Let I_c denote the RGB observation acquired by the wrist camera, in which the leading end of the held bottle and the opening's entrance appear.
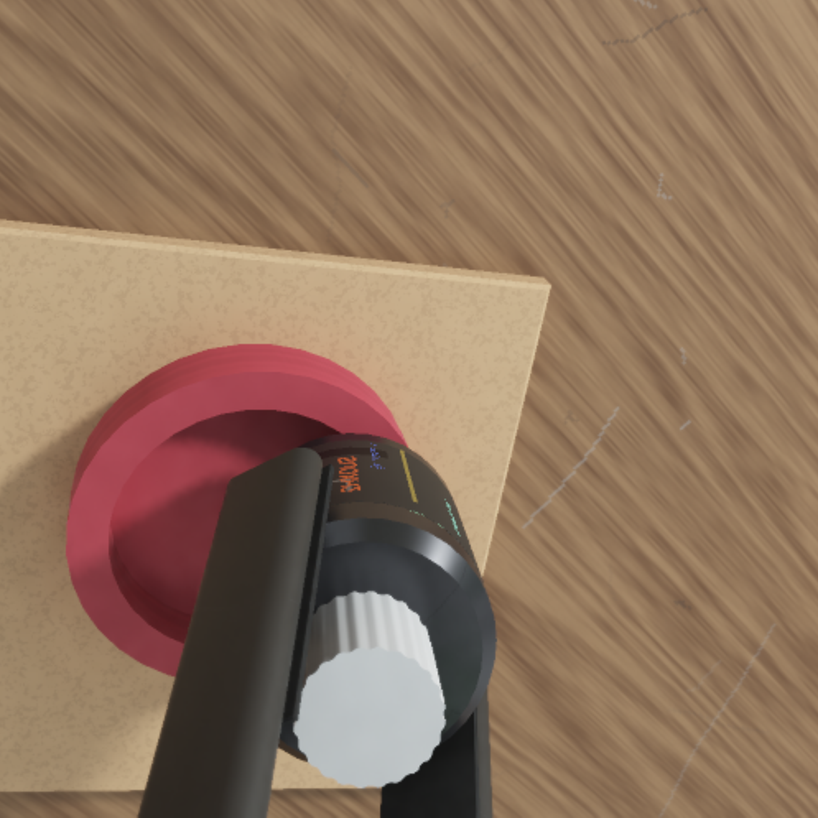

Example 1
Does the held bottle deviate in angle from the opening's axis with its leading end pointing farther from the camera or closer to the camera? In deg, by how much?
farther, 11°
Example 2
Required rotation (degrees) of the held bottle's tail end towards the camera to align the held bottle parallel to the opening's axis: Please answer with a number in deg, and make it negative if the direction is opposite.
-11
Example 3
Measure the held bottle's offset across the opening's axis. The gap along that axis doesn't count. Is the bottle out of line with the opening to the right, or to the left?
right
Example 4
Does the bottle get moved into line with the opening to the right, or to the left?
left
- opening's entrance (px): x=251, y=535
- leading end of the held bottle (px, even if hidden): x=349, y=533
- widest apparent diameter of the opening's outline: 283 px
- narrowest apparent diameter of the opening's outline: 238 px
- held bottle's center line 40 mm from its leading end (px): x=366, y=690
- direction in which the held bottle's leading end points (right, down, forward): [-0.06, -0.14, 0.99]
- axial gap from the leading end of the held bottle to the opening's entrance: 3.0 mm
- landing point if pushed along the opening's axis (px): x=346, y=521
